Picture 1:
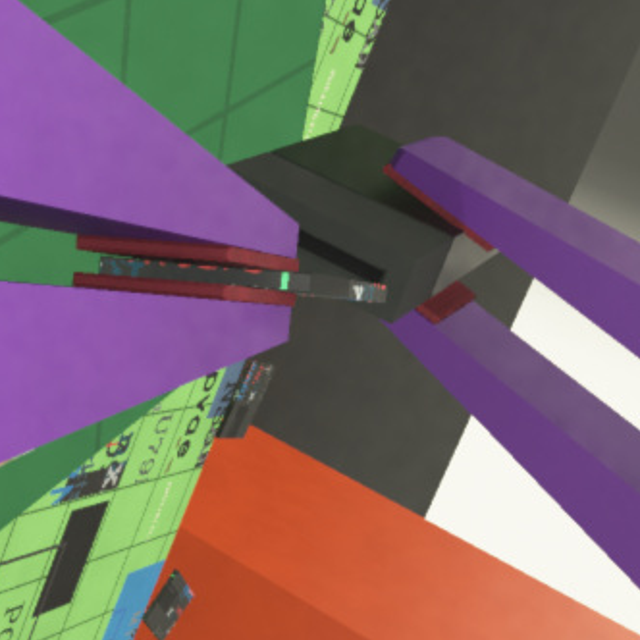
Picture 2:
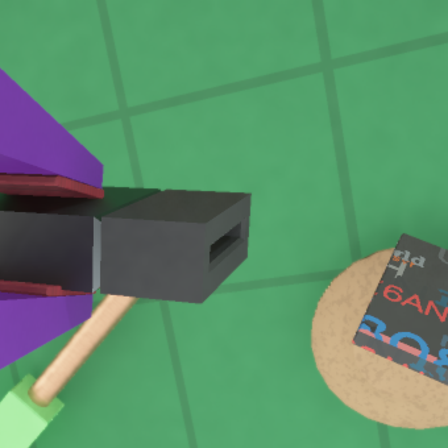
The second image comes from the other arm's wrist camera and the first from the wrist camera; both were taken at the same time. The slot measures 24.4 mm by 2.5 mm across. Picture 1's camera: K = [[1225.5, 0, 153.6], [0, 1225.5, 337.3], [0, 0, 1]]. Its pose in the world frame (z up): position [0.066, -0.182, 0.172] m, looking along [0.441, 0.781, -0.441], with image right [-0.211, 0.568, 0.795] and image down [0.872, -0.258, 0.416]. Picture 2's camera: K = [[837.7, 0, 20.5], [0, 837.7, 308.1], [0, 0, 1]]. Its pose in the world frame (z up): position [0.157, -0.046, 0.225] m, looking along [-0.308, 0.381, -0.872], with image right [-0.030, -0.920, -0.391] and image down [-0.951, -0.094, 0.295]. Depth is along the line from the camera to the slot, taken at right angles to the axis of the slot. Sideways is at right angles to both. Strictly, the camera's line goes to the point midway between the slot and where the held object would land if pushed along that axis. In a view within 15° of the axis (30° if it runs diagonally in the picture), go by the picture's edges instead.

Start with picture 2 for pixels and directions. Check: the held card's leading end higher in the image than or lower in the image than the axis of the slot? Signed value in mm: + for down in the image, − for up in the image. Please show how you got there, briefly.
Leading end at (378, 284), slot at (229, 242)
Gap along the axis ≈ 20.4 mm
Pushed straight in, it lands at (216, 270)
Its miss has a component of 28.7 px down in the image
Scale that way ≈ 7.17 px/mm
Offset = 28.7 / 7.17 = 4.0 mm
So: 4.0
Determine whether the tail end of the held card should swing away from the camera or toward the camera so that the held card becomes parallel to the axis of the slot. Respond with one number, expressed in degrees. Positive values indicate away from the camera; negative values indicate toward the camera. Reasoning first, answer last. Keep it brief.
If it were straight, the held card would be seen about 89° from end-on
It's seen about 91° from end-on
Its tail end leans 91 - 89 = 2° away from the camera, so its leading end points toward the camera
So: -2
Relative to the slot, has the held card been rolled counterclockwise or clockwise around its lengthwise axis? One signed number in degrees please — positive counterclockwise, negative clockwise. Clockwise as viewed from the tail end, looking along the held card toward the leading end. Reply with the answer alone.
21
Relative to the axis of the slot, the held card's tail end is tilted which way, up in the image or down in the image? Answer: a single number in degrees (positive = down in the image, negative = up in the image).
19
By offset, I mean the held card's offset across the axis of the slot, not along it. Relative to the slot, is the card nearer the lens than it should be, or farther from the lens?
Nearer
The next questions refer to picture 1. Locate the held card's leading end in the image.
(294, 286)
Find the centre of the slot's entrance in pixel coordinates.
(305, 243)
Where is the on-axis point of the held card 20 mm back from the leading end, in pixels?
(240, 279)
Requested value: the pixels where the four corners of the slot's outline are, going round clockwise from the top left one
(238, 200), (381, 272), (376, 287), (233, 215)
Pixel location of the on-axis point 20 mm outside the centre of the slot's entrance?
(237, 274)
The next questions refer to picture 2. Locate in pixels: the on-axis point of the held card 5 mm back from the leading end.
(418, 300)
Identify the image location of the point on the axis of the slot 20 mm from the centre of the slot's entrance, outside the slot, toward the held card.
(379, 253)
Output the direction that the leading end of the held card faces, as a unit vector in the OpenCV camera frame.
[-0.85, -0.42, 0.33]
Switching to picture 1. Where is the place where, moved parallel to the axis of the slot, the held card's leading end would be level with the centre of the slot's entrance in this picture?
(359, 252)
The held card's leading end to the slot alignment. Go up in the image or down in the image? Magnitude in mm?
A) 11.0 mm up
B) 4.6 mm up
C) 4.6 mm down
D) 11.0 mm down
B
